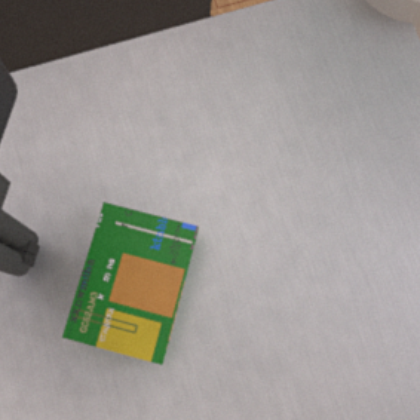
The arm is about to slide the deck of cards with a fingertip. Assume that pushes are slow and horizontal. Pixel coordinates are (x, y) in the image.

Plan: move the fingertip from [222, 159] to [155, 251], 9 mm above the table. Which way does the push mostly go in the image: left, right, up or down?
down

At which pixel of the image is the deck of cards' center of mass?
[133, 282]

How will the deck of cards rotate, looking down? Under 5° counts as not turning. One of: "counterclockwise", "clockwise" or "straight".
straight
